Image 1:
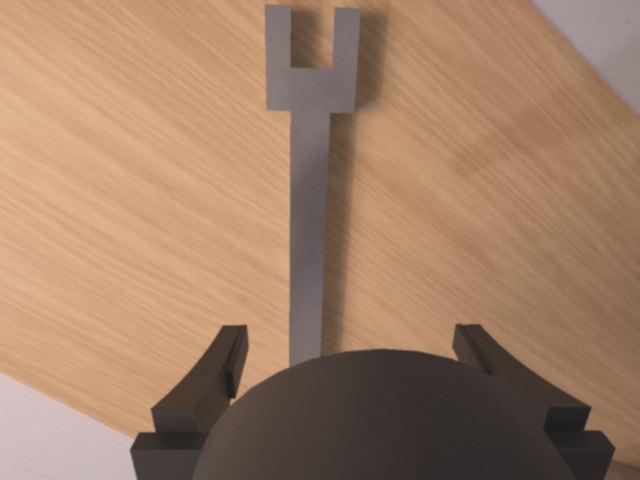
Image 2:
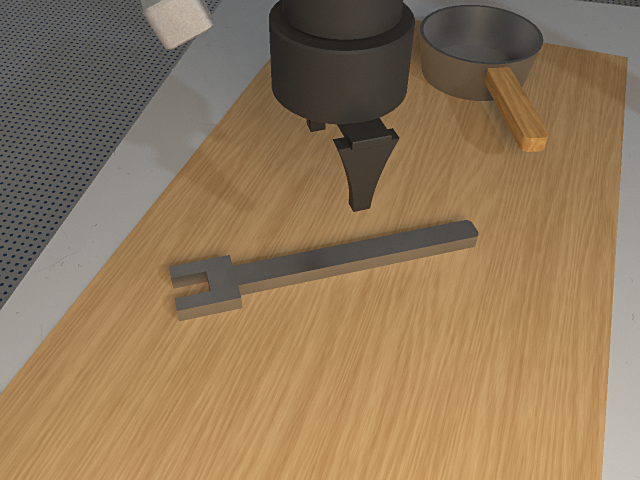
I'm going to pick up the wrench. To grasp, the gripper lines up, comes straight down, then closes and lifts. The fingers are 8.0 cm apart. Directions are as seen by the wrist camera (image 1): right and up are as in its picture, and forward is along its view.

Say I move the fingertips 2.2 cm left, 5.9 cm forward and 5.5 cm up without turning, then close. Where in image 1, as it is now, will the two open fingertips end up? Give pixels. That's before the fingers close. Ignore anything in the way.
(228, 206) and (374, 206)

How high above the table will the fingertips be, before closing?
0.5 cm

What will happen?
It's held firmly, and lifts cleanly.
